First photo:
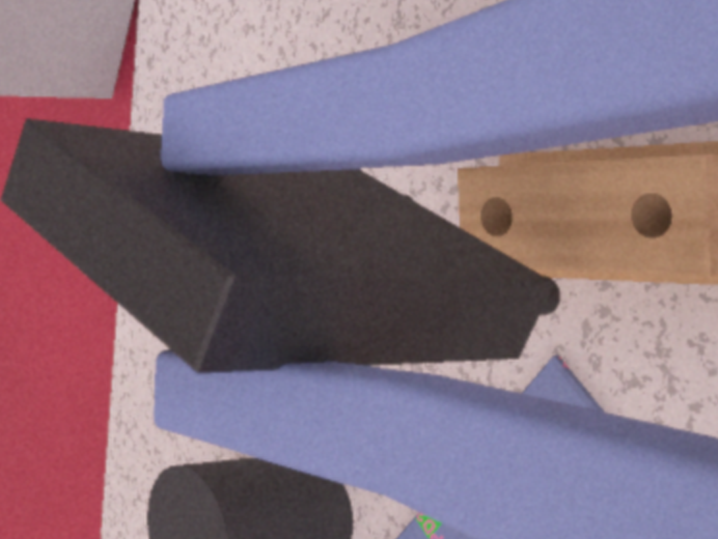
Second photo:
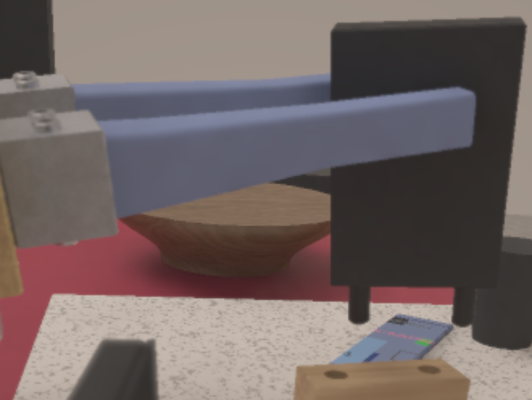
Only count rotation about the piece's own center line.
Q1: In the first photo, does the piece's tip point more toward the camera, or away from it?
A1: away
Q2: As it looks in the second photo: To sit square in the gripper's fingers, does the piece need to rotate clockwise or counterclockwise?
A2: counterclockwise
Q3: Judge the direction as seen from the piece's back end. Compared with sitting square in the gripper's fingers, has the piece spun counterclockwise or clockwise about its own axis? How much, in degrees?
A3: clockwise, 26°
